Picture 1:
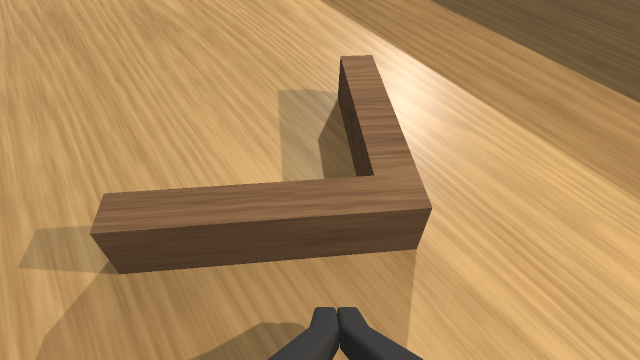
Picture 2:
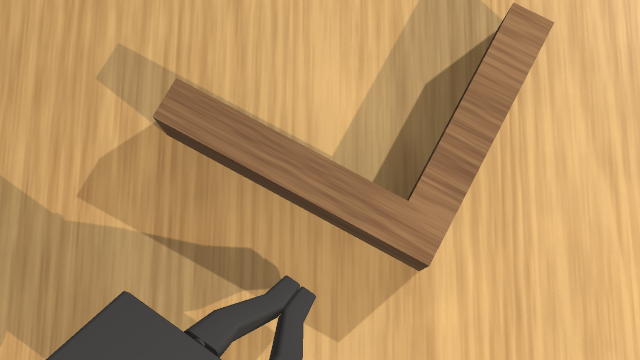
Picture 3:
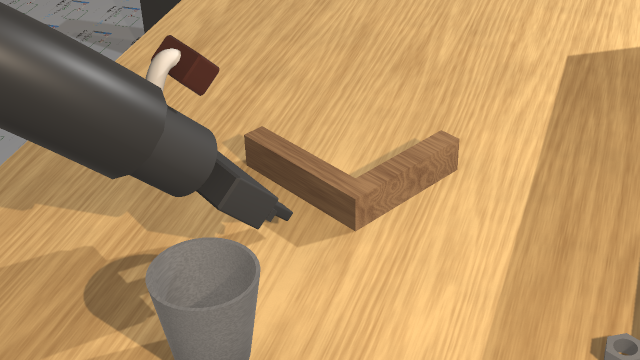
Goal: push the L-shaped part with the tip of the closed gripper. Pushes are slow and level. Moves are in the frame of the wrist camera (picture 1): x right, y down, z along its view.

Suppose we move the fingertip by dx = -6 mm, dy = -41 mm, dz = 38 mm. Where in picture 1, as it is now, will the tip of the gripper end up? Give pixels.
(322, 208)

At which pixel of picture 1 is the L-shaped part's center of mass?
(319, 175)

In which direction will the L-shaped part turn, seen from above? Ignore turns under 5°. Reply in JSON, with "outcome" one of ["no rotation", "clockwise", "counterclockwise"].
{"outcome": "no rotation"}
